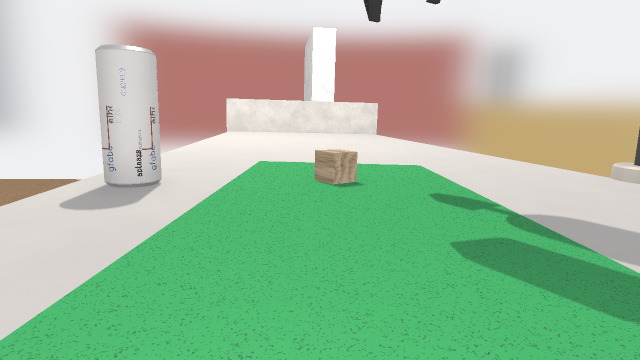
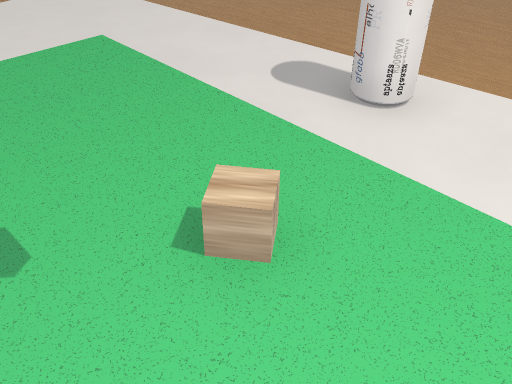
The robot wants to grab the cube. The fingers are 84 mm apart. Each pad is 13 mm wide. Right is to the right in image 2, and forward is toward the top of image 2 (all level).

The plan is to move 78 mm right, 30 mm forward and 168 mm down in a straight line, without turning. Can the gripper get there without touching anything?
No
